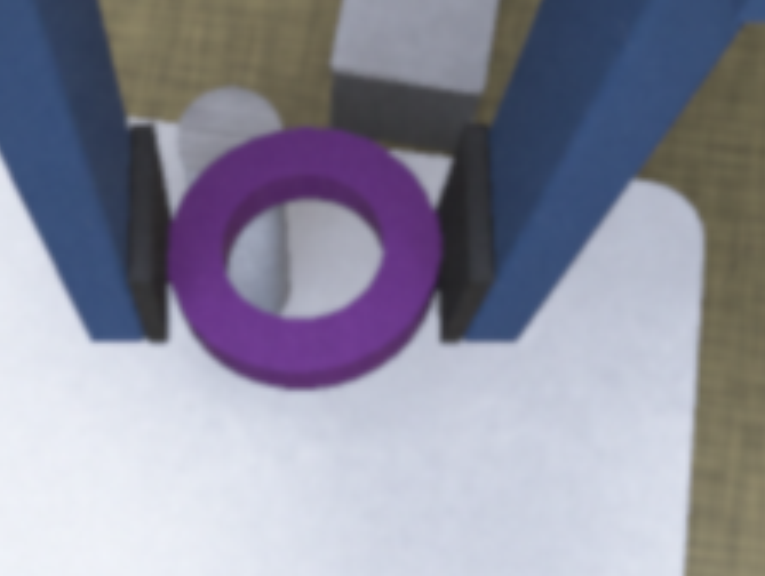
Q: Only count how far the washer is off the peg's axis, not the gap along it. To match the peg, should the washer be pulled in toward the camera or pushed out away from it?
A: Pushed out

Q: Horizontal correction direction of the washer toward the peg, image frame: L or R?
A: L

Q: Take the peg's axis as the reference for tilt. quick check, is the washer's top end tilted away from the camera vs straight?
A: yes

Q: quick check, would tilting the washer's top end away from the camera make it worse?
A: yes
